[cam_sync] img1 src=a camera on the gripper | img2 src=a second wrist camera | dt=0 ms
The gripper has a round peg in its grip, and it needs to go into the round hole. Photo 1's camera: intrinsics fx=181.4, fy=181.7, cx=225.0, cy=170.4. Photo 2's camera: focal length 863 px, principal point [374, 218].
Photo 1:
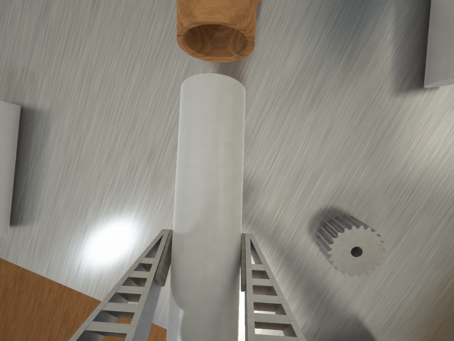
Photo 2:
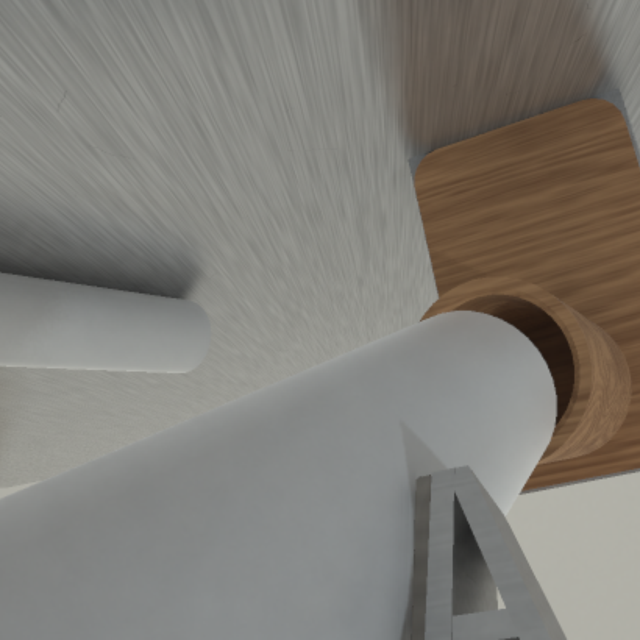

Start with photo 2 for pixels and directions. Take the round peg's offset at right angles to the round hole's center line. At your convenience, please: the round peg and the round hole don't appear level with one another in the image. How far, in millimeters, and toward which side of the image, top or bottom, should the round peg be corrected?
Toward the top, 6.0 mm
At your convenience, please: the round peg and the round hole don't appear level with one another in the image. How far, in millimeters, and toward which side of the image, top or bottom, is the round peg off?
Toward the bottom, 6.0 mm
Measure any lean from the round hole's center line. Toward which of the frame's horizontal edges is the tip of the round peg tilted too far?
Toward the top edge
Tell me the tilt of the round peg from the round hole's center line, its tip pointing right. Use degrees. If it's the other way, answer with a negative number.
-1.9
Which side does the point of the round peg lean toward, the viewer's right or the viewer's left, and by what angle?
The viewer's left, 1.9°
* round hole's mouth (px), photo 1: [216, 45]
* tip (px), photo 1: [213, 92]
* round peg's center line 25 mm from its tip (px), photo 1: [211, 144]
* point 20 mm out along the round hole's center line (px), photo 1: [214, 89]
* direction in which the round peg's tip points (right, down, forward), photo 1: [0.04, -1.00, 0.08]
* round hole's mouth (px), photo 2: [494, 371]
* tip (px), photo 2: [466, 400]
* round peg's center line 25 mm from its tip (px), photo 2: [423, 437]
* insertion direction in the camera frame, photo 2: [0.38, 0.21, 0.90]
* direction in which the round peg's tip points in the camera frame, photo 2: [0.34, -0.01, 0.94]
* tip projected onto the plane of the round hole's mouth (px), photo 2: [501, 403]
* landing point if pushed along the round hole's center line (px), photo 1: [215, 38]
